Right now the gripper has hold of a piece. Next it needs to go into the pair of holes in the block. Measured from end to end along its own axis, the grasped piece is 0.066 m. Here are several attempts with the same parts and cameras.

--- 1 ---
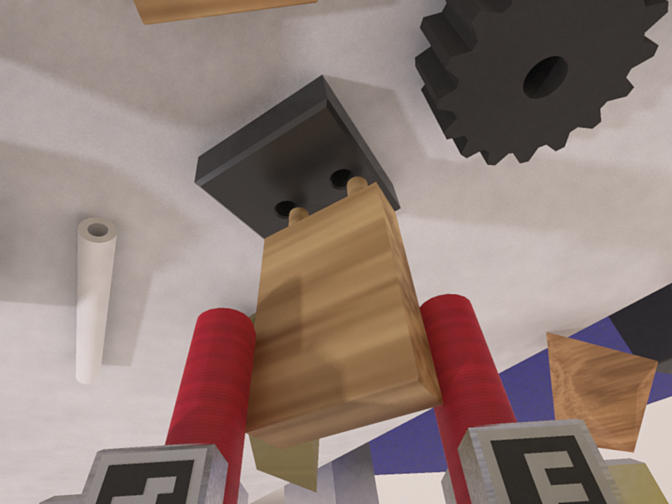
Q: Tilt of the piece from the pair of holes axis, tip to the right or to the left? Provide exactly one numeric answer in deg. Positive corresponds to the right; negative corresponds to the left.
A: 4
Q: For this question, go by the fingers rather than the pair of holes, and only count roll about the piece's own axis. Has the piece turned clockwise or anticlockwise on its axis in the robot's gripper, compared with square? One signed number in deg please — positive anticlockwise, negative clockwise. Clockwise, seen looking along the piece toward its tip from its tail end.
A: 29
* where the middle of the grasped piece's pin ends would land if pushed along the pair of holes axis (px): [326, 194]

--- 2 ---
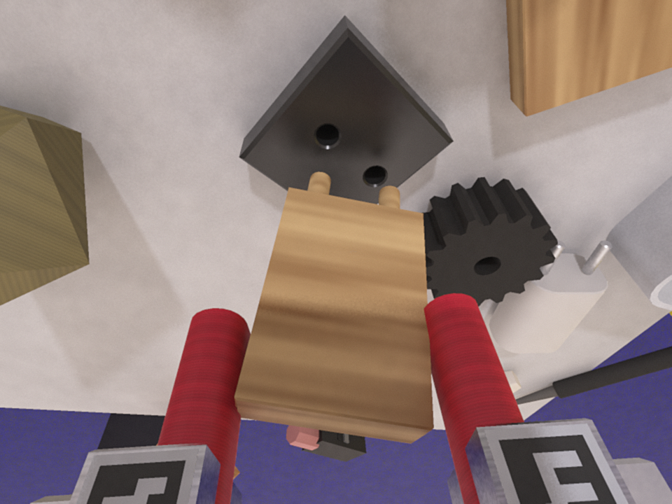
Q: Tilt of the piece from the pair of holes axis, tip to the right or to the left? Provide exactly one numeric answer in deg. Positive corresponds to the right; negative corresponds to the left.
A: 9
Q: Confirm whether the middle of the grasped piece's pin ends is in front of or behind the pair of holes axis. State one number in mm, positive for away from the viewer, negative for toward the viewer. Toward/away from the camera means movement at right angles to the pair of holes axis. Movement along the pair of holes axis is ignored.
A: 3
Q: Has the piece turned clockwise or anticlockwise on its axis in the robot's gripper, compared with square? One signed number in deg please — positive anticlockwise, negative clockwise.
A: -11
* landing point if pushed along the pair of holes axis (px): [352, 166]

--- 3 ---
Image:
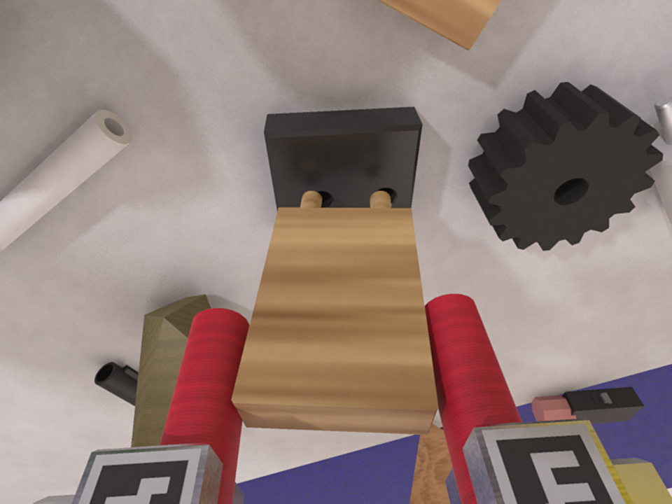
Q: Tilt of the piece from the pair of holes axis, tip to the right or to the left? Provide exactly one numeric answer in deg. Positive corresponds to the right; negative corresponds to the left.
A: 6
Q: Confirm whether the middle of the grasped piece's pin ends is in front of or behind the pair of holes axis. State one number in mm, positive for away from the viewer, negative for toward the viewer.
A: -6
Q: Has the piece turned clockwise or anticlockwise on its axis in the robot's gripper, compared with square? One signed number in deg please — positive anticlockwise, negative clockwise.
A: 0
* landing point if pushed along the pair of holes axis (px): [344, 186]

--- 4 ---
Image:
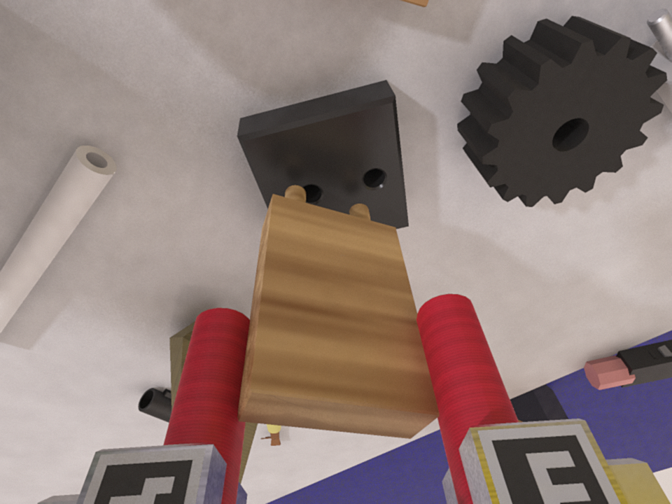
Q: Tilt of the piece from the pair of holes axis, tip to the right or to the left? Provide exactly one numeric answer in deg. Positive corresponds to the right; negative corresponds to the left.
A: 3
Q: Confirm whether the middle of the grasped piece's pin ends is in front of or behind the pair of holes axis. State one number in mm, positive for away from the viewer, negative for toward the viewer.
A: 0
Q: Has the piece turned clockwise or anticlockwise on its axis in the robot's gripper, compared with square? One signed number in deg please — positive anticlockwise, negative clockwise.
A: -23
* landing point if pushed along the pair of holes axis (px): [326, 191]

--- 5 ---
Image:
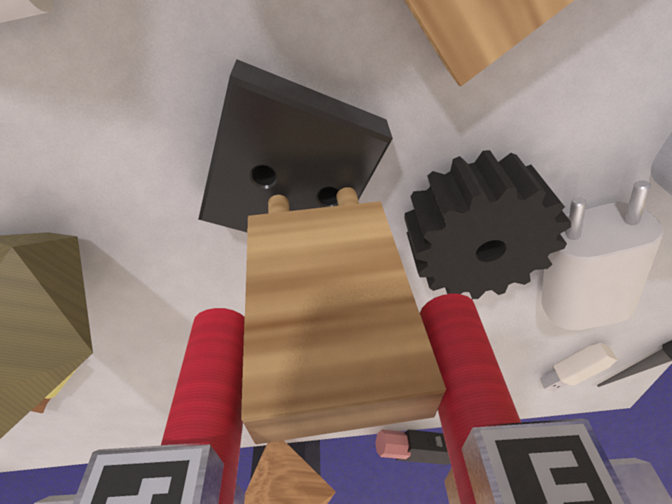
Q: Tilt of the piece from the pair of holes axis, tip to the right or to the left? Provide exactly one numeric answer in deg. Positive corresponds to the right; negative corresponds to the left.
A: -5
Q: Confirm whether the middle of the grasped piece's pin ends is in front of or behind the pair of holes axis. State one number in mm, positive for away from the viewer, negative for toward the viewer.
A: 3
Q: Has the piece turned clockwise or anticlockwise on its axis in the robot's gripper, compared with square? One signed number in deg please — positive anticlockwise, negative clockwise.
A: 0
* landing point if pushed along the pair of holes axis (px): [312, 195]
